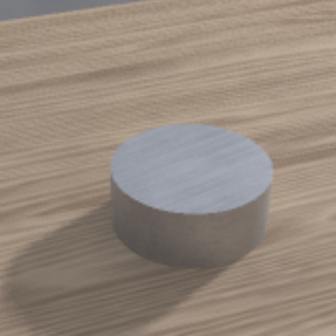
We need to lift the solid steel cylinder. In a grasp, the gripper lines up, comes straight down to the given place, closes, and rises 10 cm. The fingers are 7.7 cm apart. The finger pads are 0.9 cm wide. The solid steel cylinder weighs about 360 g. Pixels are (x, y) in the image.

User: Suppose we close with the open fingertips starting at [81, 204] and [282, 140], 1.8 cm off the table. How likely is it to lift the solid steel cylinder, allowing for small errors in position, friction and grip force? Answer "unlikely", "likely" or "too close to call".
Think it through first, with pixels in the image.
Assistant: Way in: clear.
The fingers overlap it by 0.3 cm from their tips.
Width at the pads: 5.1 cm
Once gripped, the pads press on it head-on.
Weight: about 360 g
Center of mass: [190, 192], 0.2 cm horizontally from the middle of where it's gripped
The pads can hold that.
Answer: likely
